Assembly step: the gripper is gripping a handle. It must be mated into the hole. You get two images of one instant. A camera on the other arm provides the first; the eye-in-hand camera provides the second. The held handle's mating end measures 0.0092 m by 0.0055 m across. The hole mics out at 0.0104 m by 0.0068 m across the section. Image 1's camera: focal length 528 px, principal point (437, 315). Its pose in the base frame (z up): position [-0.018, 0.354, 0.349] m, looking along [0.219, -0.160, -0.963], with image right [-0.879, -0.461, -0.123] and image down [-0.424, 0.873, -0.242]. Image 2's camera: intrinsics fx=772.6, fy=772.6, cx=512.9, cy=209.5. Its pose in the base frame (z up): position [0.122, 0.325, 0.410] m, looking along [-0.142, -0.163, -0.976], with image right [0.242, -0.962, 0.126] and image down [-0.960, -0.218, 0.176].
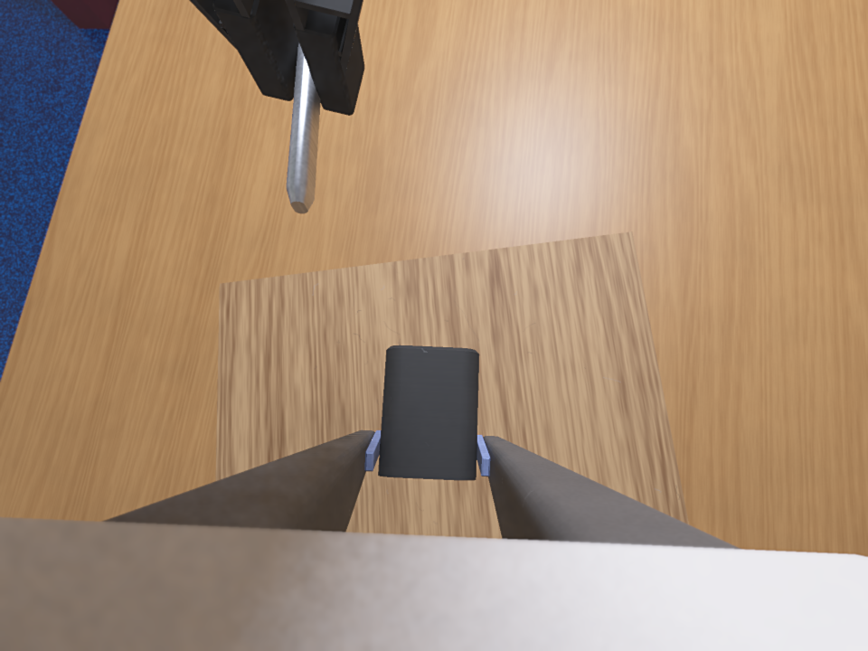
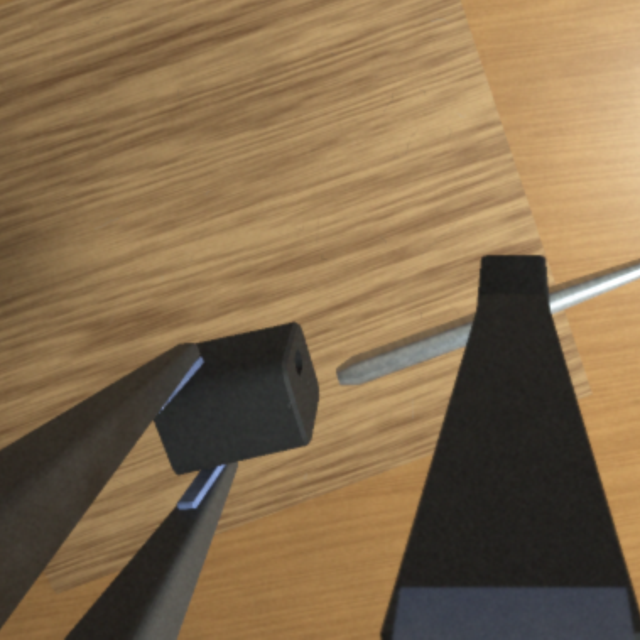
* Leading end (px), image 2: (338, 376)
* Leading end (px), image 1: (299, 207)
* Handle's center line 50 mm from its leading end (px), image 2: (538, 304)
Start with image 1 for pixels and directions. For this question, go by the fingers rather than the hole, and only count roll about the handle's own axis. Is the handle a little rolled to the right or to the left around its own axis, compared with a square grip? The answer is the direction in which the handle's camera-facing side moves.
Left
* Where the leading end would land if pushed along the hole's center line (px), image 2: (232, 400)
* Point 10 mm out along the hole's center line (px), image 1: (414, 325)
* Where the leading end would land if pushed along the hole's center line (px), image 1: (288, 305)
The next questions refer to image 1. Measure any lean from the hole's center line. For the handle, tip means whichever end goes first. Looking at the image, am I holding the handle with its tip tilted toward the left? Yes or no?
No
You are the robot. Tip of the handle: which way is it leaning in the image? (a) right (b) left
a
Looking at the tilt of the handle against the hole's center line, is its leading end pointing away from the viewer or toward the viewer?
Toward
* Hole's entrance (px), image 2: (298, 362)
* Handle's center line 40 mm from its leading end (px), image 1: (308, 78)
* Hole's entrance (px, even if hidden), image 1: (412, 353)
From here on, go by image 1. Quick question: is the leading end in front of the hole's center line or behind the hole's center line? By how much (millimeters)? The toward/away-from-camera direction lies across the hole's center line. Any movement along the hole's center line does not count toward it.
In front, 60 mm
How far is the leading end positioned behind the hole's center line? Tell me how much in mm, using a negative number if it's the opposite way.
-60
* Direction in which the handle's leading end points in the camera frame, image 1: [0.03, 0.93, -0.36]
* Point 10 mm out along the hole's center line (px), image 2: (329, 355)
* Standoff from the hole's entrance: 24 mm
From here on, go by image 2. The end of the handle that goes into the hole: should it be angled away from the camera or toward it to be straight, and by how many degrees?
Away from the camera, 5°
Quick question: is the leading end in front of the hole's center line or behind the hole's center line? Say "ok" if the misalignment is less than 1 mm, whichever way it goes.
In front
